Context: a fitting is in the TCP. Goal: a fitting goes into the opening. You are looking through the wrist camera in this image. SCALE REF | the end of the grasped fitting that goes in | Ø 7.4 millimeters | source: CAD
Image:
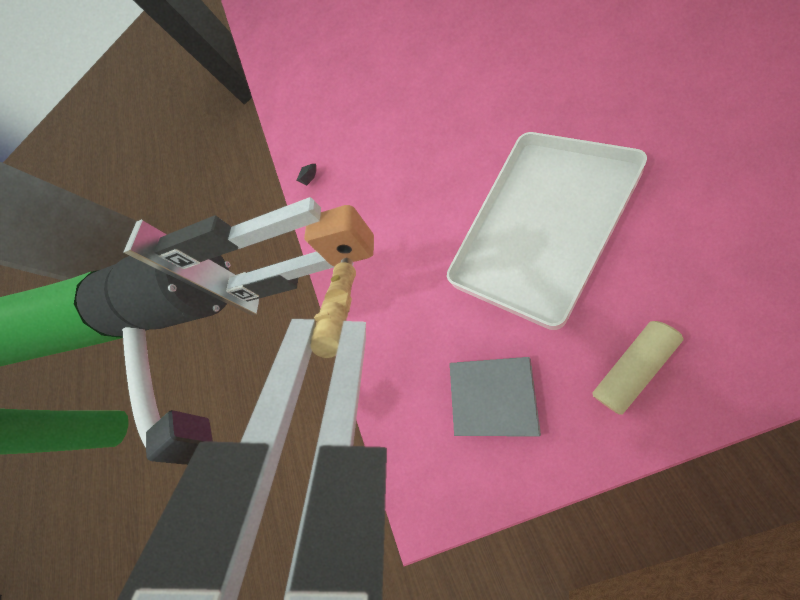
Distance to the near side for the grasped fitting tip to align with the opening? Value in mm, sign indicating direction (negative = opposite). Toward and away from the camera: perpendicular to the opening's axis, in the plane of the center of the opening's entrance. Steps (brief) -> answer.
Leading end at [347, 263], opening at [344, 249]
Gap along the axis ≈ 6.2 mm
Pushed straight in, it lands at [347, 254]
Its miss has a component of 4.7 px to the far side
Scale that way ≈ 0.98 px/mm
Offset = 4.7 / 0.98 = 4.8 mm
So: 4.8
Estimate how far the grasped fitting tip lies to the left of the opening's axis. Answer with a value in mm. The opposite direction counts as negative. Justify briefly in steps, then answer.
Leading end at [347, 263], opening at [344, 249]
Gap along the axis ≈ 6.2 mm
Pushed straight in, it lands at [347, 254]
Its miss has a component of 3.7 px right
Scale that way ≈ 1.72 px/mm
Offset = 3.7 / 1.72 = 2.2 mm
So: -2.2
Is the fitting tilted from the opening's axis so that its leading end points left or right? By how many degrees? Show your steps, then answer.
Leading end at [347, 263]
50 mm back along its center line: [333, 314]
If it were straight, that would be at [342, 343]
The difference has a component of 10.0 px left
At about 2.05 px/mm, that's 10.0 / 2.05 = 4.9 mm
Its rear end leans asin(4.9 / 50) = 6° that way, so its leading end points right
So: right, 6°
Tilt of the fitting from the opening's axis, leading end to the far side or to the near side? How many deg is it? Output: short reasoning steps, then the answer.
If it were straight, the fitting would be seen about 57° from end-on
It's seen about 30° from end-on
Its rear end leans 57 - 30 = 27° to the near side, so its leading end points to the far side
So: far side, 27°
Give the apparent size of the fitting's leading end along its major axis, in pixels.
13 px
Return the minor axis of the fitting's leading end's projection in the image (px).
11 px
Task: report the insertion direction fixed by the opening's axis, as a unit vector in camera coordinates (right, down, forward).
[-0.02, -0.89, 0.46]
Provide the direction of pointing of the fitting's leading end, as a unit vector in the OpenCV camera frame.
[0.00, -0.57, 0.82]
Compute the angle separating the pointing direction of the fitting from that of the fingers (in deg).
0°
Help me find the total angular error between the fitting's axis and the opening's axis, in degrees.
28°
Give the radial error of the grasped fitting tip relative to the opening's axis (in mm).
5.3 mm
